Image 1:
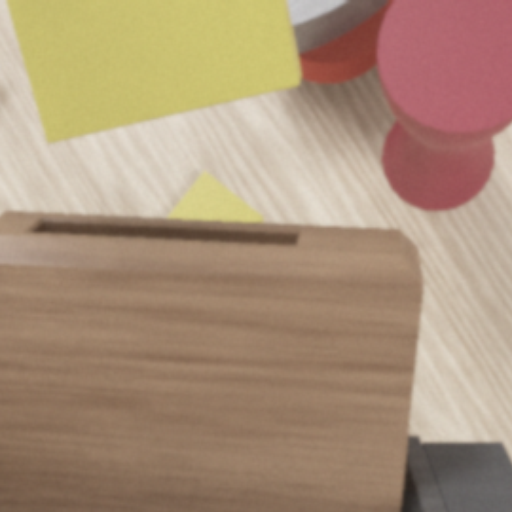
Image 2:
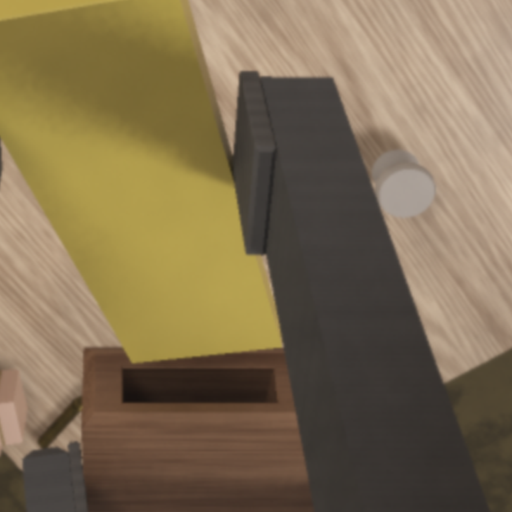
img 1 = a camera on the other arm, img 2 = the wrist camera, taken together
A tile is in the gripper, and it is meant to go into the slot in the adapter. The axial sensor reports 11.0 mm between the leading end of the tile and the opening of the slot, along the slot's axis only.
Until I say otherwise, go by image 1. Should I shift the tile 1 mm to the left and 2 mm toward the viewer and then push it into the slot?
No. Tilt the tile's tail end 15° to the right, pivoting on its tip. Then make that move, and guide it straight in.
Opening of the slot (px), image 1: x=164, y=231
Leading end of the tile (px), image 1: x=173, y=111
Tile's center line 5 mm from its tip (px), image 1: x=161, y=58
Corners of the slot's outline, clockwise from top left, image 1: x=27, y=231, x=44, y=217, x=299, y=230, x=295, y=245
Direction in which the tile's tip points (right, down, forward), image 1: [0.24, 0.87, 0.43]
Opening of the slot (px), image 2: x=199, y=384
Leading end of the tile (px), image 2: x=205, y=341
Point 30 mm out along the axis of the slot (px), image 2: x=212, y=295
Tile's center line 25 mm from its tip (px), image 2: x=175, y=270
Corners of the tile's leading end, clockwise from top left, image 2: x=132, y=335, x=279, y=319, x=282, y=347, x=132, y=363
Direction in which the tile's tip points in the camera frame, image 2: [0.23, 0.60, 0.77]
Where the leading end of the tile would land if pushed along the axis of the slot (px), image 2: x=201, y=371
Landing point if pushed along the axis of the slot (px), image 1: x=172, y=225
